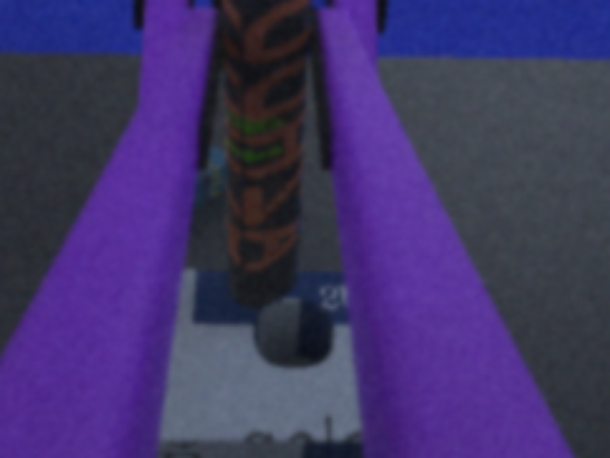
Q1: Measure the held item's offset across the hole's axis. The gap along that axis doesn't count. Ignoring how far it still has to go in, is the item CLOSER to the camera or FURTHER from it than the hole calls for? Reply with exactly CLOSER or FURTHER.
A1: FURTHER
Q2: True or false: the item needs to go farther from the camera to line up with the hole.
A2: False
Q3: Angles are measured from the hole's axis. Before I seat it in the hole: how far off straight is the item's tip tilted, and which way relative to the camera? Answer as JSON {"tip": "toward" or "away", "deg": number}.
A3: {"tip": "away", "deg": 3}
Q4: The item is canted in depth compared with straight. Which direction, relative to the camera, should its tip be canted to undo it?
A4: Toward the camera
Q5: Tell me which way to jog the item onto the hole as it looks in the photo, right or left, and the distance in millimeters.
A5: Right, 6 millimeters
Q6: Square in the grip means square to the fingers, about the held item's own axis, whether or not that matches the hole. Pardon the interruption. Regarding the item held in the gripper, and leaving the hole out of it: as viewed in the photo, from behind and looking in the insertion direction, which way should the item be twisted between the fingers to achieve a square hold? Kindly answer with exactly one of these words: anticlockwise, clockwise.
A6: clockwise
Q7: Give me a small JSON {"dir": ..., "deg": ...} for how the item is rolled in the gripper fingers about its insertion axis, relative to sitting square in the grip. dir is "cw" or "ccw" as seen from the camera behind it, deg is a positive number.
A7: {"dir": "ccw", "deg": 26}
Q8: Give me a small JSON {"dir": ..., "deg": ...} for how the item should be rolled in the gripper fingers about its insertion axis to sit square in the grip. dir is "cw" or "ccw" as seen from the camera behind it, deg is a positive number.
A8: {"dir": "cw", "deg": 26}
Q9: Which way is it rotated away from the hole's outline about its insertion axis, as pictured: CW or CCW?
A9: CCW
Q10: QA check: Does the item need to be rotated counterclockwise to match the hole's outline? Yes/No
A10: No
